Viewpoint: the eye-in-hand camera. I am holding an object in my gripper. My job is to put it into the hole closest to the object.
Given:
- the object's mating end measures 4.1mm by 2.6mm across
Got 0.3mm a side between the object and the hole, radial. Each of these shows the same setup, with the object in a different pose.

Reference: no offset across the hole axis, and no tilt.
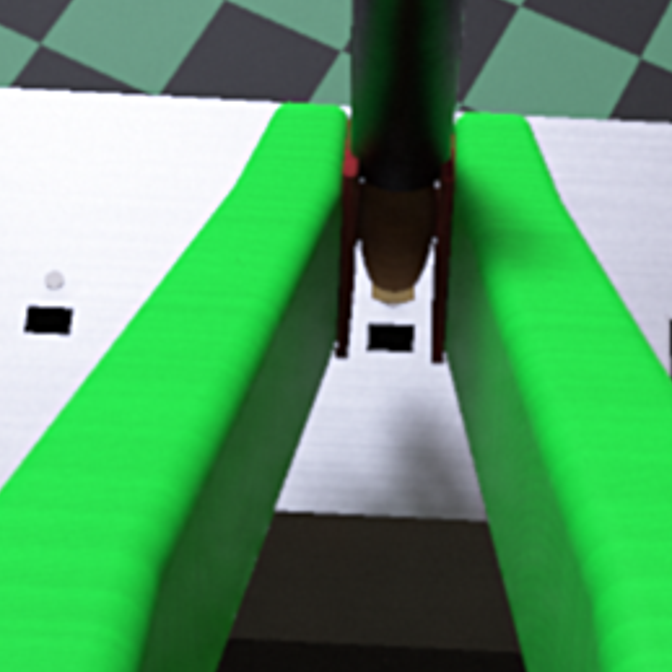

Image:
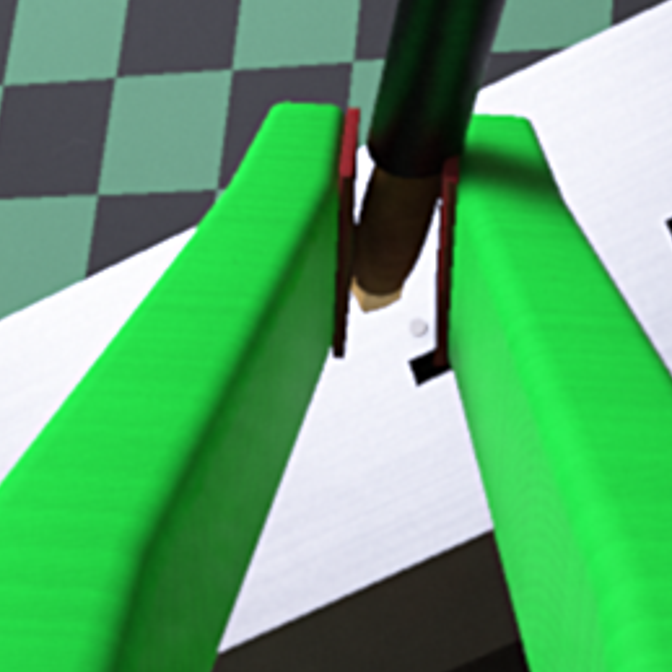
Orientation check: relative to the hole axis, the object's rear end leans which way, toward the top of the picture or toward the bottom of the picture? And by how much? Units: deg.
Up, 12°
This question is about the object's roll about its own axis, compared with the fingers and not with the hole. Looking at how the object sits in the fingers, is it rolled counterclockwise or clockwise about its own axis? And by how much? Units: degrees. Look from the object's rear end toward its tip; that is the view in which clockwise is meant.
Counterclockwise, 24°
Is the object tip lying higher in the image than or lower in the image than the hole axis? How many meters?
0.000 m
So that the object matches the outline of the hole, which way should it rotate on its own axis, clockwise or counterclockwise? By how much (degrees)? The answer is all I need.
Clockwise, 3°
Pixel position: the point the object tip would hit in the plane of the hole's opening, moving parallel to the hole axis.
(432, 366)
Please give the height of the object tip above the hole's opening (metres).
0.018 m

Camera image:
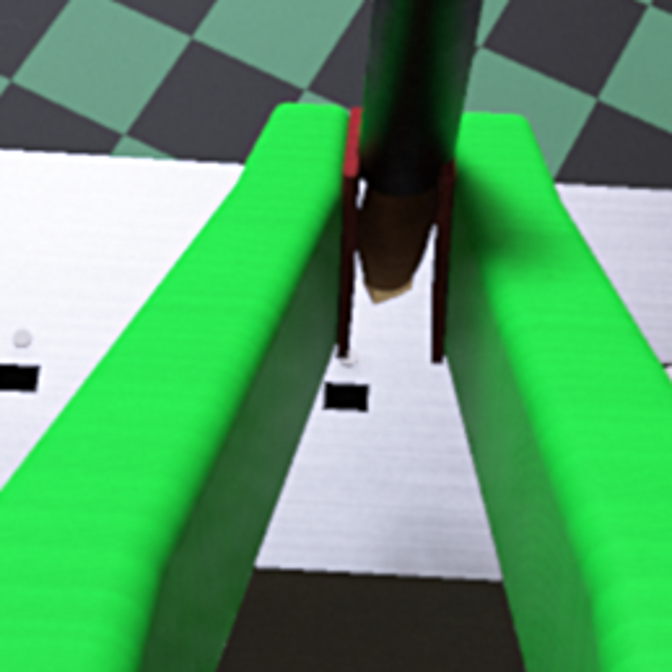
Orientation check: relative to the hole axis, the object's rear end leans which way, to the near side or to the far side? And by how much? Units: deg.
Near side, 1°
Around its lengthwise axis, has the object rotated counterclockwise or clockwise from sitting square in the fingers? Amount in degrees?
Counterclockwise, 27°
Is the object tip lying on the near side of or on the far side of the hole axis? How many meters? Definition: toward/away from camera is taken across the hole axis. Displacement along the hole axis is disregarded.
Far side, 0.002 m
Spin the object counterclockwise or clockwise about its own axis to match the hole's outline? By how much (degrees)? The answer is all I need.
Clockwise, 27°
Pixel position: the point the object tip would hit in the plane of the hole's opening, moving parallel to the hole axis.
(378, 380)
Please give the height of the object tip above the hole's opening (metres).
0.019 m

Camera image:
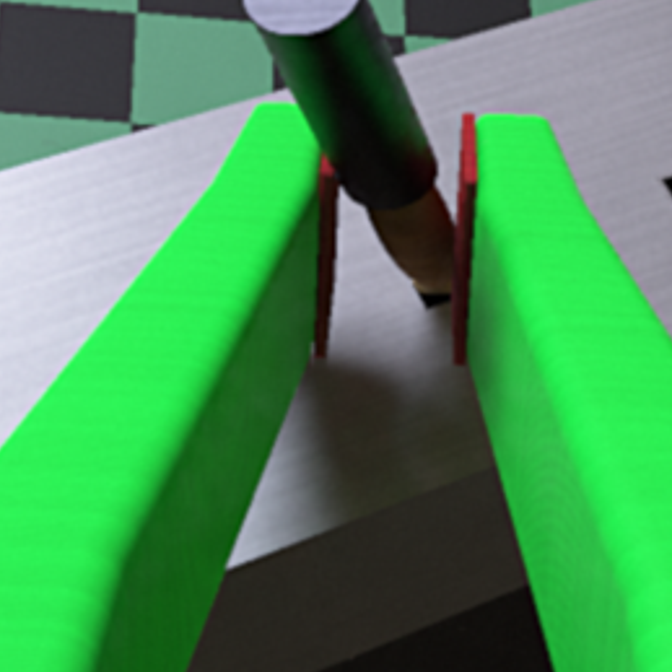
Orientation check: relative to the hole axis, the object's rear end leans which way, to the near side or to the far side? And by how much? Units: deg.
Near side, 16°
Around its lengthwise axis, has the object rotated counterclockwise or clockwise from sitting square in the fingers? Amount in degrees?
Counterclockwise, 1°
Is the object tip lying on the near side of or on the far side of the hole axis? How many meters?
0.000 m
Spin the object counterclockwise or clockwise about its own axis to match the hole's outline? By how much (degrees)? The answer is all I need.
Counterclockwise, 29°
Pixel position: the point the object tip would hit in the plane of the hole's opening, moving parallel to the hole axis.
(442, 290)
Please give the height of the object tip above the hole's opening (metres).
0.001 m

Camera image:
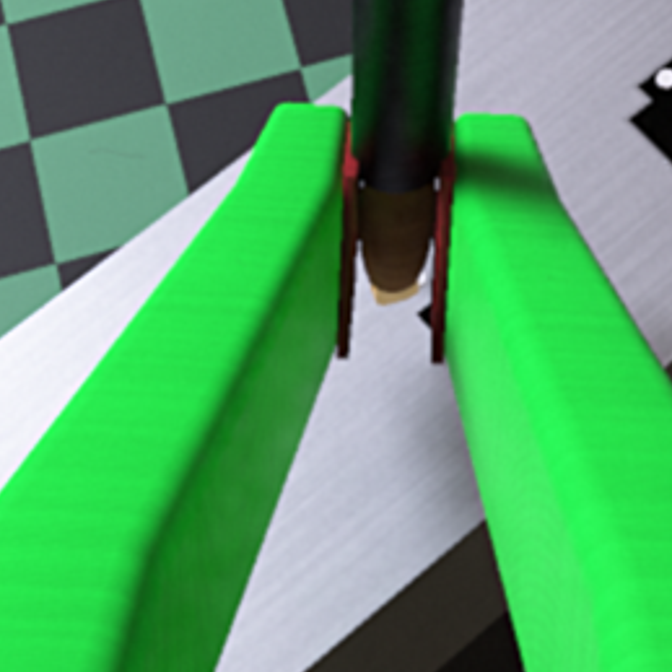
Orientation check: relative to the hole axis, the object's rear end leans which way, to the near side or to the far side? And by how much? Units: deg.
Far side, 4°
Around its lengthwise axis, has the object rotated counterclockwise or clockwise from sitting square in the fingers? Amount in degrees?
Counterclockwise, 20°
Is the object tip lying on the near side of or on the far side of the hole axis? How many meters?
Near side, 0.001 m
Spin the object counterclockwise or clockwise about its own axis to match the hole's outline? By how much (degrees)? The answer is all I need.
Counterclockwise, 22°
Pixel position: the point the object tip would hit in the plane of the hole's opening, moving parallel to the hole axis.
(397, 324)
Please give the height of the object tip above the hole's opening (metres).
0.007 m
